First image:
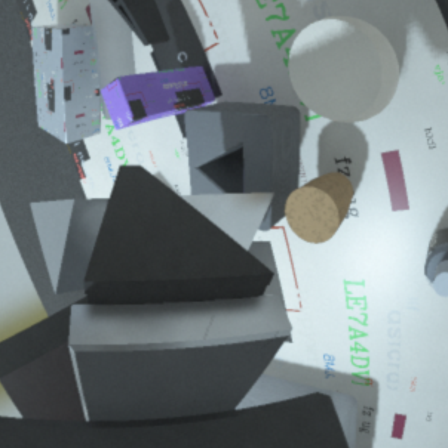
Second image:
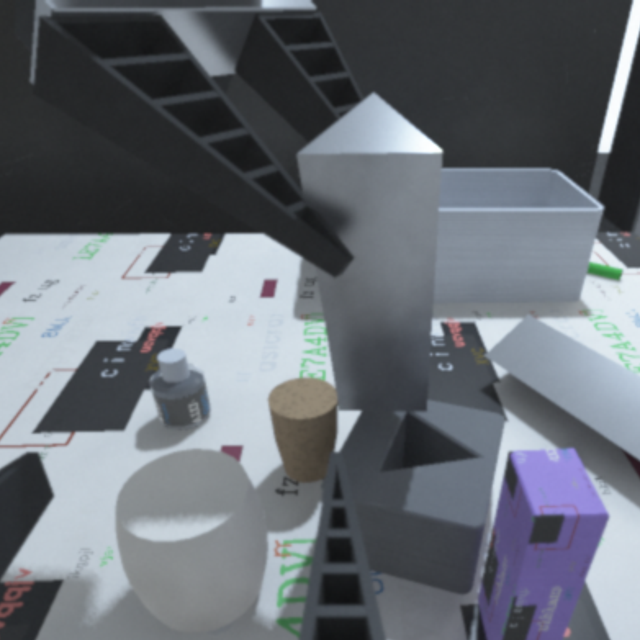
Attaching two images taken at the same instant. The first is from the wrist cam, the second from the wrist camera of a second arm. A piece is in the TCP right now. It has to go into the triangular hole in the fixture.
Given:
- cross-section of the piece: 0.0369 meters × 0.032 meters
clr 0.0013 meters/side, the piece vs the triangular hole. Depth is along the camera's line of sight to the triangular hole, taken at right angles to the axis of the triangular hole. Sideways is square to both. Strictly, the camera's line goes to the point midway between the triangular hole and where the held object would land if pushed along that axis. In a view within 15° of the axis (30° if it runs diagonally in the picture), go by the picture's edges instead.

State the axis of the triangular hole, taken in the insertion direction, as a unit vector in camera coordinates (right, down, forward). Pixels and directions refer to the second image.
[-0.02, 0.81, 0.58]
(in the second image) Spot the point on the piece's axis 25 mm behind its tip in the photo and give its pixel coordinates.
(381, 353)
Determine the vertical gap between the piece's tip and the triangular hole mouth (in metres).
0.011
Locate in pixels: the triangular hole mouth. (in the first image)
(226, 173)
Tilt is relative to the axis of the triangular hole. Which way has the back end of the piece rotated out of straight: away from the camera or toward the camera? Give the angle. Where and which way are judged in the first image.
Toward the camera, 8.9°
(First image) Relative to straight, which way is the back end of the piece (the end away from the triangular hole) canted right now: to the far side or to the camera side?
Camera side
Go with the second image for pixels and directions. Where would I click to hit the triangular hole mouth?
(421, 443)
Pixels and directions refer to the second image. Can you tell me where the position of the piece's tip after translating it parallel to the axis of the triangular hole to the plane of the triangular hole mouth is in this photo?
(383, 411)
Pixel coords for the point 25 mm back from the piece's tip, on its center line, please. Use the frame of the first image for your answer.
(219, 216)
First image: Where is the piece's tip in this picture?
(246, 213)
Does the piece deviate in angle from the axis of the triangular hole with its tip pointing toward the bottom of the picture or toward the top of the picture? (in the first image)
Down
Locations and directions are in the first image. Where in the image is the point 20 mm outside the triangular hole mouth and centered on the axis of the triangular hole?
(205, 184)
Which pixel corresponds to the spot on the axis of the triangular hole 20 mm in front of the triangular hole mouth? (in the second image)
(425, 404)
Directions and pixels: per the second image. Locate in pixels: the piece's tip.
(383, 391)
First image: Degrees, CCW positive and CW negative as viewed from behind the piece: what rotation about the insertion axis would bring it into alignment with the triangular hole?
14.9°
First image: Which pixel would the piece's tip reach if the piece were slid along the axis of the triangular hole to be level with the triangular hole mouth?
(256, 206)
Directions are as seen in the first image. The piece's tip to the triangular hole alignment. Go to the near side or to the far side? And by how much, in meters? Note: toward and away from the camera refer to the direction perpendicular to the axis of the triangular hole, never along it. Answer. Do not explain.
0.008 m to the far side
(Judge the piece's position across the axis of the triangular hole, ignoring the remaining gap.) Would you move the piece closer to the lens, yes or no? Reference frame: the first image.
No
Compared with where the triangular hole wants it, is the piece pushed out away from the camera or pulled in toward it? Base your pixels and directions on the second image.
Pushed out
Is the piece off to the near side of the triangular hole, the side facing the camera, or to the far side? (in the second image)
far
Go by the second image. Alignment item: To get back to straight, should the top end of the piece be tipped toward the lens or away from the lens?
The top end should be tipped 17.9° away from the lens.
